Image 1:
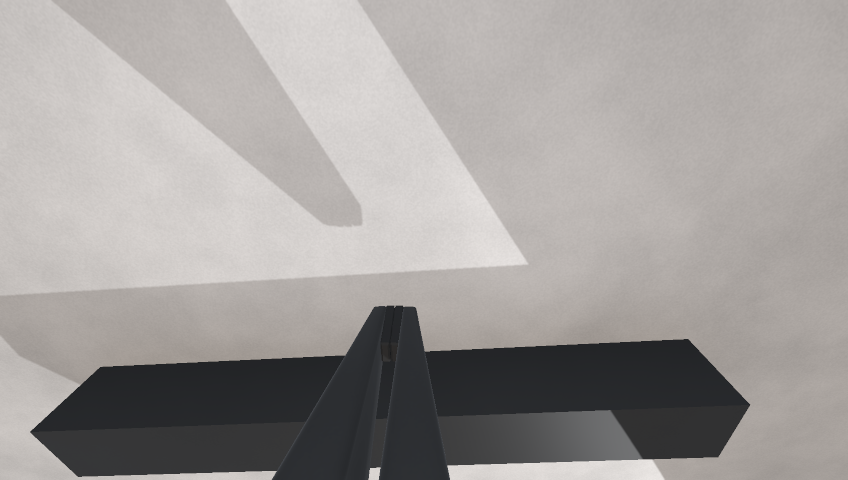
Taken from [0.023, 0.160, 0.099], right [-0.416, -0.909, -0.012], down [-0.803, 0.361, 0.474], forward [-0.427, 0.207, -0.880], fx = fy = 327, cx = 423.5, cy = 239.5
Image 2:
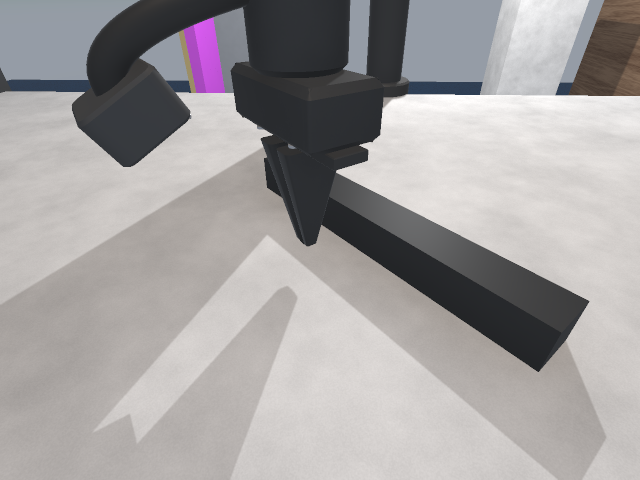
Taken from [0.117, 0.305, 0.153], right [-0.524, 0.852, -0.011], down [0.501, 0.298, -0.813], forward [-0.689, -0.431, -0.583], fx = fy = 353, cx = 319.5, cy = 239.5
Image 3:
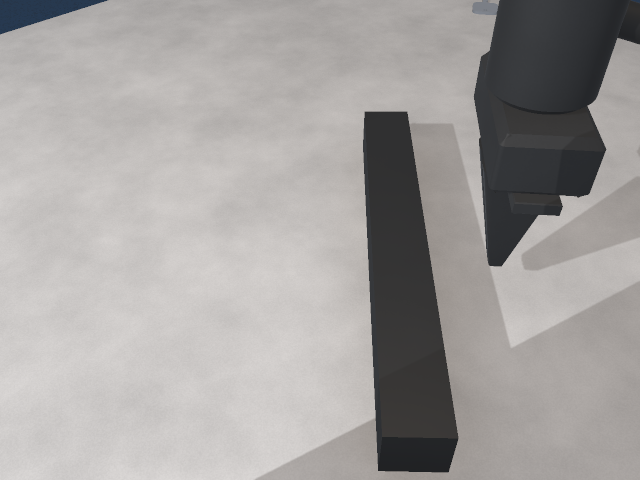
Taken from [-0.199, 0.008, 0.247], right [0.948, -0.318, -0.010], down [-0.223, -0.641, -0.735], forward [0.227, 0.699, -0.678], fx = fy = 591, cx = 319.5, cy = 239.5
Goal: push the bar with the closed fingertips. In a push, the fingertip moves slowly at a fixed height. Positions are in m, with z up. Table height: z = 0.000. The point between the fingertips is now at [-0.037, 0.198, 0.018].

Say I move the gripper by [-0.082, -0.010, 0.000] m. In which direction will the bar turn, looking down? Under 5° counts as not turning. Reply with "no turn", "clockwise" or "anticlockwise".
clockwise

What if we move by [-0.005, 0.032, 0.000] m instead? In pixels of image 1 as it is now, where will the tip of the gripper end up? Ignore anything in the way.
[318, 352]

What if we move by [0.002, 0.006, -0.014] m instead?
[382, 288]

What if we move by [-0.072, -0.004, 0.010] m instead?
[487, 461]

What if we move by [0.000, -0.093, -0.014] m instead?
[680, 183]

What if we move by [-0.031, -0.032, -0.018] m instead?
[508, 312]
